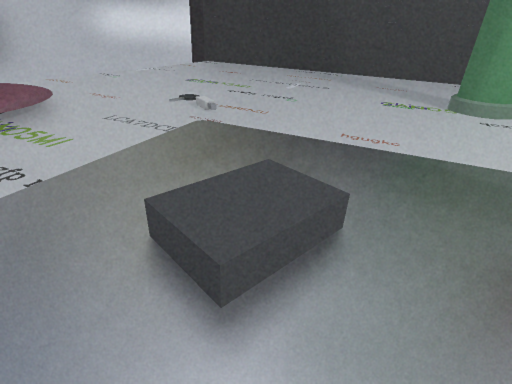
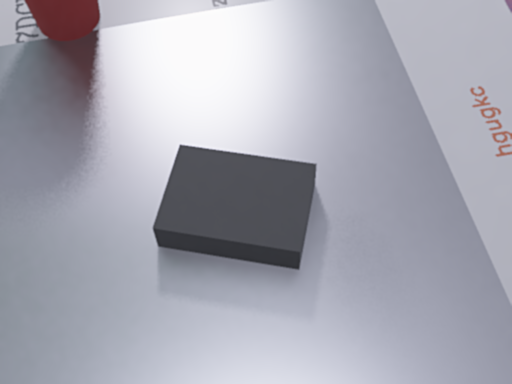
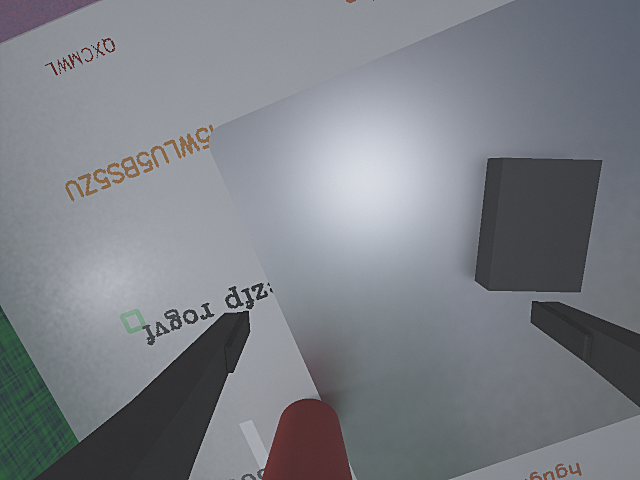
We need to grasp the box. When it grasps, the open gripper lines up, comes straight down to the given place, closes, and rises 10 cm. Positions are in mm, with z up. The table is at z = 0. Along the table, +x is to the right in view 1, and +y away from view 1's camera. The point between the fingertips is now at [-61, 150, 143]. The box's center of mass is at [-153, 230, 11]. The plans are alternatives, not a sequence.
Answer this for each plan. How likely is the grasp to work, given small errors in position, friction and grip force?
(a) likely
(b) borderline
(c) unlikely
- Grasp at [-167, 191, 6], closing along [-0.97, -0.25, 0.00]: c
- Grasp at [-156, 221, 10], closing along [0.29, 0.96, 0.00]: c
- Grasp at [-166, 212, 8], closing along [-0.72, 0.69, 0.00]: a
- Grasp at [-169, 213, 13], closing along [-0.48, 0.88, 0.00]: a
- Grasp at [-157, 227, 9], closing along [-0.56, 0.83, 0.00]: a
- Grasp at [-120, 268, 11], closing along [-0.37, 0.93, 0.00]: c
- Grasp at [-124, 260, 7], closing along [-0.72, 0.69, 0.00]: a
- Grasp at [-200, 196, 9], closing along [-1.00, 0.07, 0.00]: c
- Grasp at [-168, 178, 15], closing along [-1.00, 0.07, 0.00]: c
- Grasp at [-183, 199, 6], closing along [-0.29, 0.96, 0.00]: c
